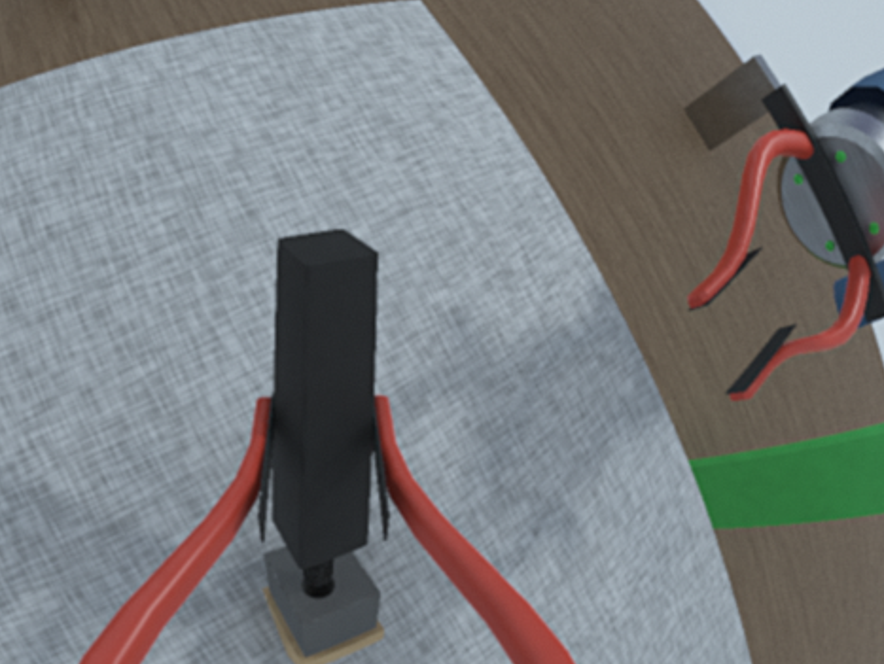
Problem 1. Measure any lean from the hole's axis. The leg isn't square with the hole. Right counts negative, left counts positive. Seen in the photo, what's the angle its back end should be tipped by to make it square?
2°

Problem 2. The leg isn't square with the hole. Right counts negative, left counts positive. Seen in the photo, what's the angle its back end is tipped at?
-2°
